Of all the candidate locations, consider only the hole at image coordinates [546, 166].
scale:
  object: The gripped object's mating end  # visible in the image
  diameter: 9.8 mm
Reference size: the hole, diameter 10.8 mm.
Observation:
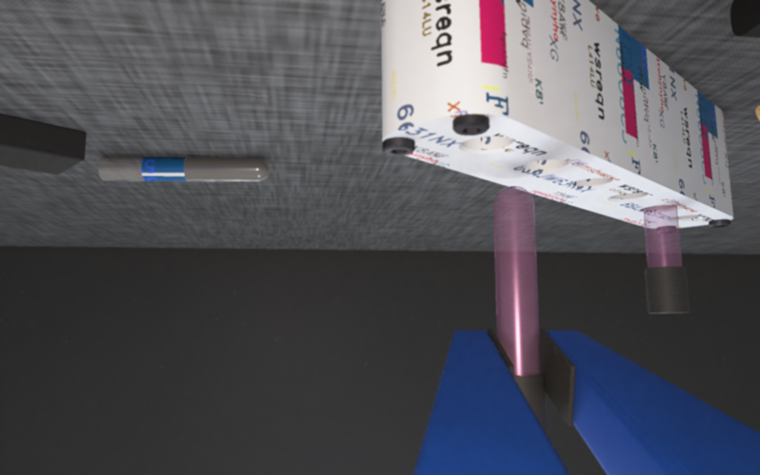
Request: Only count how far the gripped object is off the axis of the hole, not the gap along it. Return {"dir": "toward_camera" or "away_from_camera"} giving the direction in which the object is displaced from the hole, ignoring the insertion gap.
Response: {"dir": "away_from_camera"}

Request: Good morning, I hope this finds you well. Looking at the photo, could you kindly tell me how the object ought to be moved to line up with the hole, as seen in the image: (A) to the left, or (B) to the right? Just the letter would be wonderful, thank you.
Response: B

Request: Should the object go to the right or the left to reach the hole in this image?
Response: The right

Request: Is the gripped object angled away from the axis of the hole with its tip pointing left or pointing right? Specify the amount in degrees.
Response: 0.5° right

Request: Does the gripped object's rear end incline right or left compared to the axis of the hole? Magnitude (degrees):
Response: 0.5° left

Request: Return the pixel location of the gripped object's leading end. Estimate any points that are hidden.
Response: [513, 186]

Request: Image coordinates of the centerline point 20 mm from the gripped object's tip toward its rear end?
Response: [515, 267]

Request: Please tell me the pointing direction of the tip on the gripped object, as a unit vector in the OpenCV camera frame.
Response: [0.00, -0.99, 0.15]

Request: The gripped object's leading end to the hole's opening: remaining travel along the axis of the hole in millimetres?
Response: 3 mm

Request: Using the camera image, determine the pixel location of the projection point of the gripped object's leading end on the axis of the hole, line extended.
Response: [546, 179]

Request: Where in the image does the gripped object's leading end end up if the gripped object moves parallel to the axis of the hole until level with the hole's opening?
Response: [512, 174]

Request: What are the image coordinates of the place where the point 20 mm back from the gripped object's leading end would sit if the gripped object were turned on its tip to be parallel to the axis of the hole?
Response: [516, 267]
